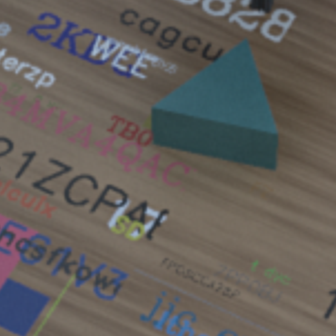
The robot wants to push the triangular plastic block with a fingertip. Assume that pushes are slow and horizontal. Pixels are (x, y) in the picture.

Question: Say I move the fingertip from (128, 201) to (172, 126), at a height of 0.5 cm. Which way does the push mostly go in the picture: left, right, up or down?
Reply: up

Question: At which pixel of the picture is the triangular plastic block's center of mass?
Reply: (225, 111)

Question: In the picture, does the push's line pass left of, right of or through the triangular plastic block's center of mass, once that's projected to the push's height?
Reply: Left of it

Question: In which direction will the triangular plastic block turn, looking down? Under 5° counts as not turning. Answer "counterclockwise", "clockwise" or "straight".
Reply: clockwise
